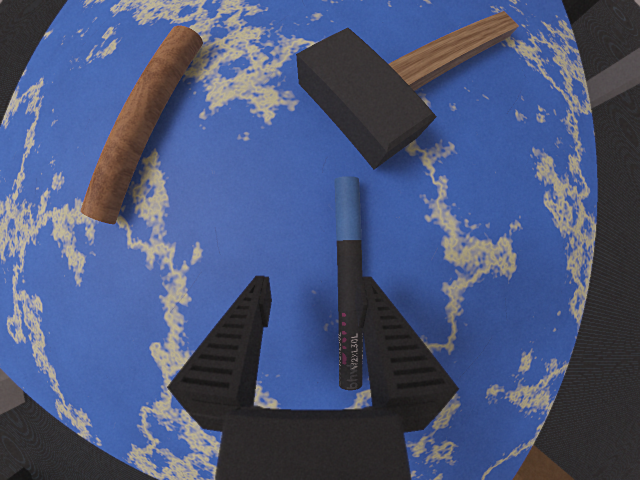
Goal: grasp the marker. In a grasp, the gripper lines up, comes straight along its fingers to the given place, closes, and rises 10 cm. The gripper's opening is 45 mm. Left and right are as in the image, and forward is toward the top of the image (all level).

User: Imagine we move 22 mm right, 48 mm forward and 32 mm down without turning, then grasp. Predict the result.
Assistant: It's held firmly, and lifts cleanly.

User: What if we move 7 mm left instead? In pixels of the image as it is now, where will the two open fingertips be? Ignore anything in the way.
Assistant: (257, 288) and (342, 289)

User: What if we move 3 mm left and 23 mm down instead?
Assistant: (270, 283) and (345, 284)

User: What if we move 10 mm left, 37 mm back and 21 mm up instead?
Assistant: (245, 367) and (339, 370)

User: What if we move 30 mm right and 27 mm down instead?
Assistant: (326, 282) and (396, 282)

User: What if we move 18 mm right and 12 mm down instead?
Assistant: (306, 285) and (384, 285)

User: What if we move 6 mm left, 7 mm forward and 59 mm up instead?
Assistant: (224, 290) and (363, 292)

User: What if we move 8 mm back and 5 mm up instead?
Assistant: (269, 305) and (357, 305)
